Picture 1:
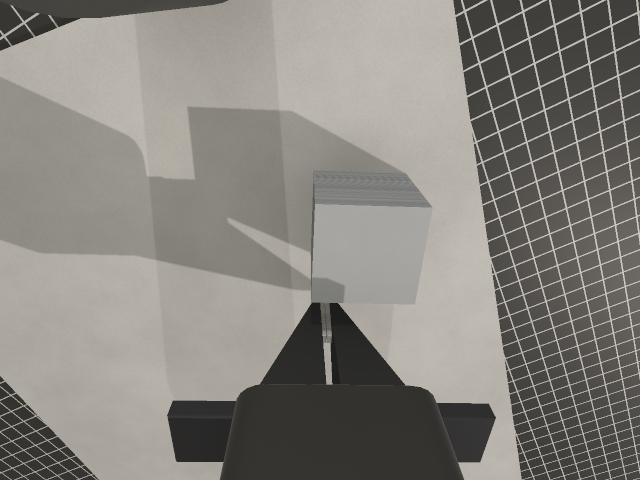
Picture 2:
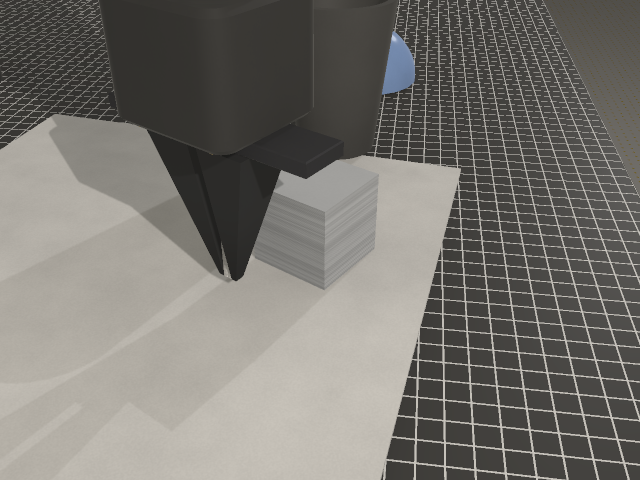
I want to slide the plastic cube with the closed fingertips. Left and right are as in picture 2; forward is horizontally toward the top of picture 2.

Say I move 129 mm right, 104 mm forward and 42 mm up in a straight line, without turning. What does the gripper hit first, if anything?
The plastic cube
